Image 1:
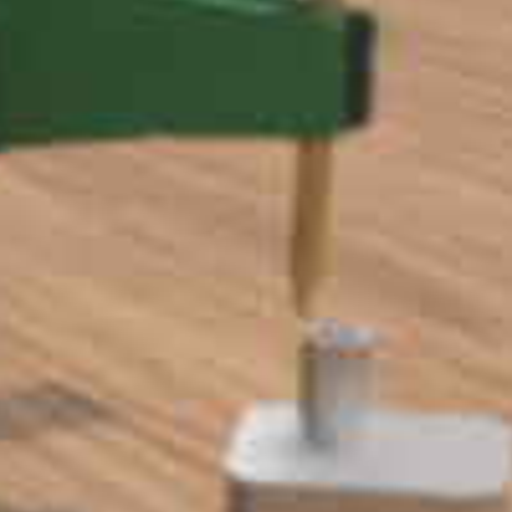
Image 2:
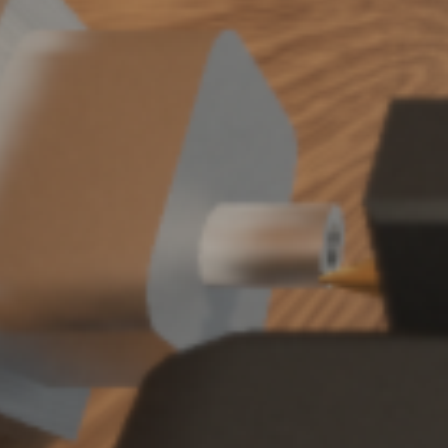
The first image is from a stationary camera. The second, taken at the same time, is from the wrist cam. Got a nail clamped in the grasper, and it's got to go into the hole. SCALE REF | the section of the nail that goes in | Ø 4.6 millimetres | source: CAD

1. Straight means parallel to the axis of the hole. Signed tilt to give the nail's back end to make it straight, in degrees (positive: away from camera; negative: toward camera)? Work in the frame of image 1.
-3.7°

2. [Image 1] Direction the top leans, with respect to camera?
Away from the camera.

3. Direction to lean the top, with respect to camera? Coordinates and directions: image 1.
Toward the camera.

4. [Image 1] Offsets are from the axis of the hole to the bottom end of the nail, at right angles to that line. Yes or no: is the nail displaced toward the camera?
No

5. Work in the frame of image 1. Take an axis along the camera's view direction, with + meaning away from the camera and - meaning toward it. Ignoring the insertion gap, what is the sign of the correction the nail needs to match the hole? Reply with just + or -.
-

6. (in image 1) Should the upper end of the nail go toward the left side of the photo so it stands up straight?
Yes

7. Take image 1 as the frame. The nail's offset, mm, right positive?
-4.7 mm
